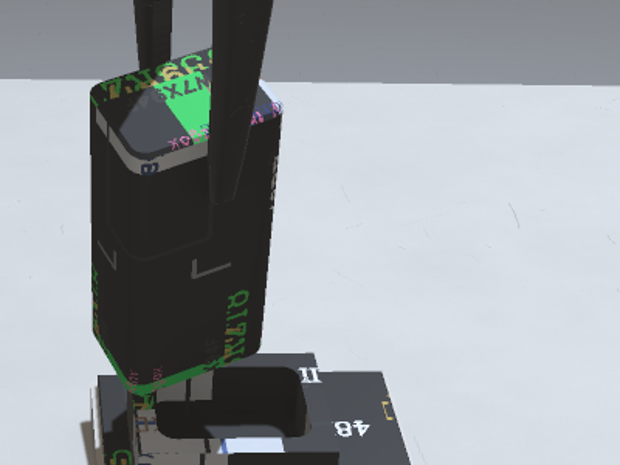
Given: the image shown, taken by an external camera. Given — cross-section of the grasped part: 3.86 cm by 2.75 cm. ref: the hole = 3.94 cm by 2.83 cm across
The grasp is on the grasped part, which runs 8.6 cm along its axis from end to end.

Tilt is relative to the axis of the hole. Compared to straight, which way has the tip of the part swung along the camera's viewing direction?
Away from the camera
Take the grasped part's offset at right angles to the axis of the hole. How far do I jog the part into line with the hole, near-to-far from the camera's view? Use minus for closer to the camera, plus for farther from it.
-7.2 mm
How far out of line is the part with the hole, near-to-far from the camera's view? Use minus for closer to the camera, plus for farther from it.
+7.2 mm
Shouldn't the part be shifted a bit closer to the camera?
Yes
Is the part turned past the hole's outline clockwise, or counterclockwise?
counterclockwise
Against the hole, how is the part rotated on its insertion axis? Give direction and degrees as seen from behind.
Anticlockwise 22°
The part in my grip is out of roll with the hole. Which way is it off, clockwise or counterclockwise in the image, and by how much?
Counterclockwise, by 22°.
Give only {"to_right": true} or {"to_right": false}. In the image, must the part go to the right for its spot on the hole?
{"to_right": true}
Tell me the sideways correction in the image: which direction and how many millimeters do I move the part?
Right, 14.8 mm
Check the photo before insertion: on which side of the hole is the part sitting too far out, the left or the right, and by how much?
The left, 14.8 mm
